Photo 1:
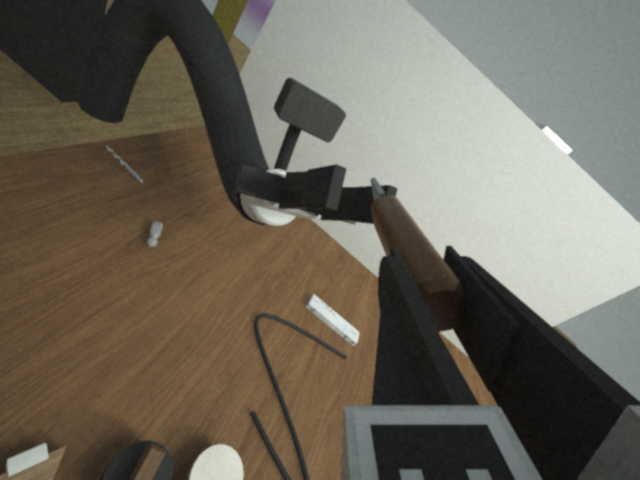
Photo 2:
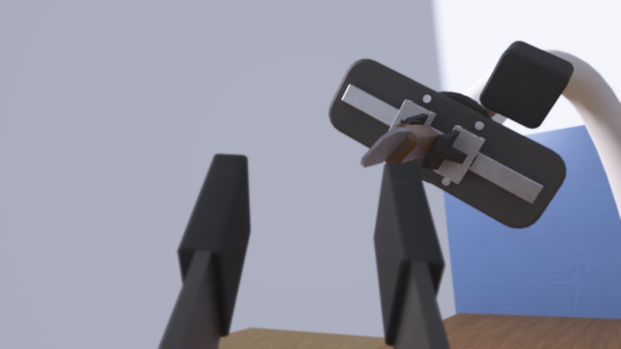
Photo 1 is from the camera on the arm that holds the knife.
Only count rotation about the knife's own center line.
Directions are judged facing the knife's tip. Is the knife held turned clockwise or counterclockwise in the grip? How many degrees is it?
clockwise, 14°
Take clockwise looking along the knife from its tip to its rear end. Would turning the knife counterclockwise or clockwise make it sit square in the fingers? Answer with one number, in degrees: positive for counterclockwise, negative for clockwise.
14
